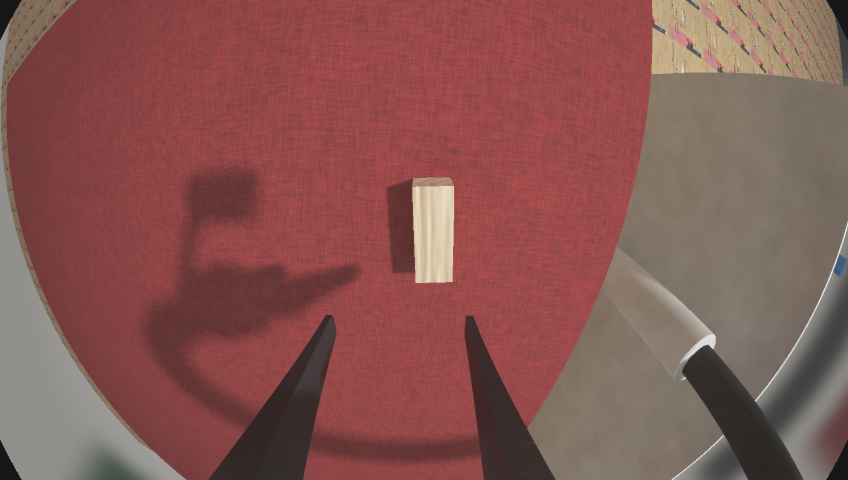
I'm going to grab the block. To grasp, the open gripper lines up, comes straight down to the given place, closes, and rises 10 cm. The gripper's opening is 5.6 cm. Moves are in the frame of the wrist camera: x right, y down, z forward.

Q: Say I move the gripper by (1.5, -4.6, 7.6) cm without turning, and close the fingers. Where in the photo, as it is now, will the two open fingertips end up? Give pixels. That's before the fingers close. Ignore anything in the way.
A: (389, 225) and (472, 224)

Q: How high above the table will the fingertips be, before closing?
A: 0.4 cm

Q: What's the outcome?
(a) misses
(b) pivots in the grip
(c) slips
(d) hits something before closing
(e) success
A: e
